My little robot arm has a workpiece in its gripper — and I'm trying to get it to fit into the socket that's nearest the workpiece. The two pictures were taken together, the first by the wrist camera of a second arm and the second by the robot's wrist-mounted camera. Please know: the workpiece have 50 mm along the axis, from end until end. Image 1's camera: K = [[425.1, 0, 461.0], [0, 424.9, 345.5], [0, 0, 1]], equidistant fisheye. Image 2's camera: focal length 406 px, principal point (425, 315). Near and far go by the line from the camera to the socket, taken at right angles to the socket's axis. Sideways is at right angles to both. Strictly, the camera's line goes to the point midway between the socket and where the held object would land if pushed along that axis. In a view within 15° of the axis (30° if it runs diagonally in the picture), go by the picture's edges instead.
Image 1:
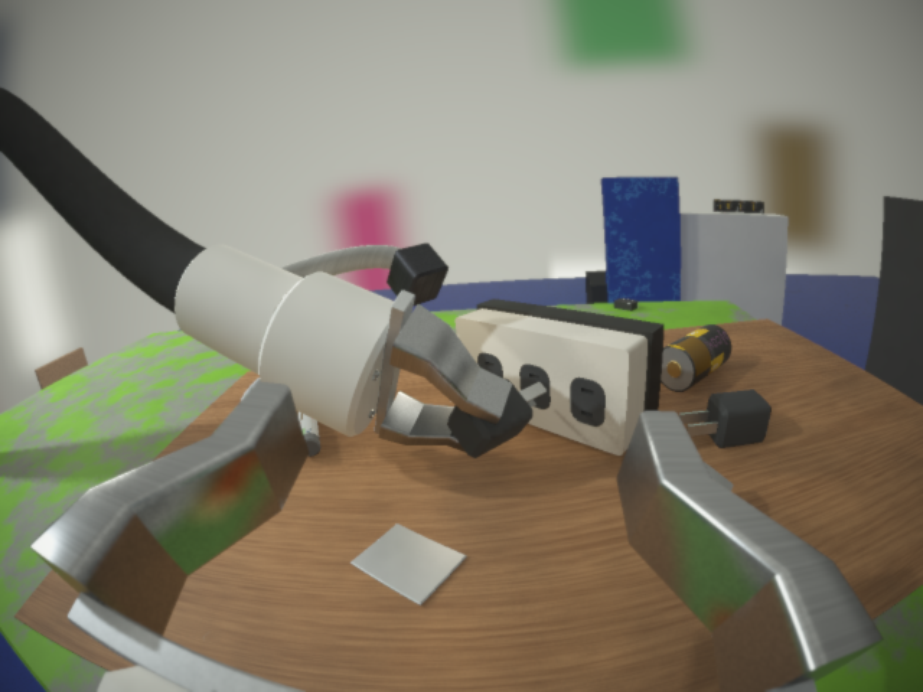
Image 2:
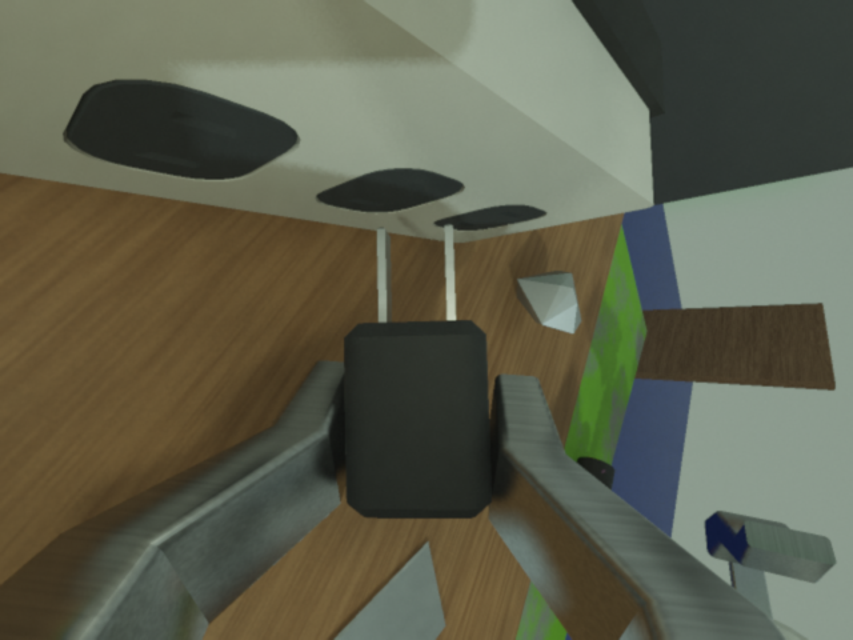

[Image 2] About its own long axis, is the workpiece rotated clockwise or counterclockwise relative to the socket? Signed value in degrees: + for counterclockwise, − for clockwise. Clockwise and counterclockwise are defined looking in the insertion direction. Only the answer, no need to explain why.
-36.9

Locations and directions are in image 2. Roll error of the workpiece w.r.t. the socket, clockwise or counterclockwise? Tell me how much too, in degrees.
Clockwise, 36.9°

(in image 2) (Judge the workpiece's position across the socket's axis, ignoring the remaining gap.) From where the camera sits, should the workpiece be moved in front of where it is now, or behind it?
in front

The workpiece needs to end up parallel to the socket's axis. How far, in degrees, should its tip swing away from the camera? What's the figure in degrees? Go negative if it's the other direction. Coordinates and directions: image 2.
-3.6

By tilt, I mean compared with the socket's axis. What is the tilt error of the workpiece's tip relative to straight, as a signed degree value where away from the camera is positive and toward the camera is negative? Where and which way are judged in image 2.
+3.6°

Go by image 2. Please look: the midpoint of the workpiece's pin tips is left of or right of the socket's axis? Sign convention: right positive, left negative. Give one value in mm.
5

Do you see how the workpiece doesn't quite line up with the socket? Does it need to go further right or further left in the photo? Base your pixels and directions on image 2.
It needs to go further left.

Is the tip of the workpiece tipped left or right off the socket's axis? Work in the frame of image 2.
Right

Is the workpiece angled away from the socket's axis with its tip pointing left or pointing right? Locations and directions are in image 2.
Right

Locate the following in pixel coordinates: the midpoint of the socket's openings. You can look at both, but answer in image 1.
(534, 387)

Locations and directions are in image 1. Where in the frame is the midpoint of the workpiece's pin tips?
(537, 393)

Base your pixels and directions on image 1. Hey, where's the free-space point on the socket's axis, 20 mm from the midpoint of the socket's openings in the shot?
(510, 401)

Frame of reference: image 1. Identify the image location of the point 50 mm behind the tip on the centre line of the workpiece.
(464, 430)

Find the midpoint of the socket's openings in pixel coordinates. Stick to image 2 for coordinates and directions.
(389, 194)

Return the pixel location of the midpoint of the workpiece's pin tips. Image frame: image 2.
(416, 229)

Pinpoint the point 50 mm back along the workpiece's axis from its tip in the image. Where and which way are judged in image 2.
(422, 493)

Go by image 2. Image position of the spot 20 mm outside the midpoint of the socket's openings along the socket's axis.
(395, 304)

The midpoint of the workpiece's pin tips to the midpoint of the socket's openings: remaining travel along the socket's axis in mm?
6 mm

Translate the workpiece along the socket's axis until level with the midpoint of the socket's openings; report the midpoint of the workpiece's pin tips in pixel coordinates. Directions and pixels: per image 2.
(414, 200)

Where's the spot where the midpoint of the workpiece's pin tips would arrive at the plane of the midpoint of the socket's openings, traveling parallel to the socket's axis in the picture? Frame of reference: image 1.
(544, 389)
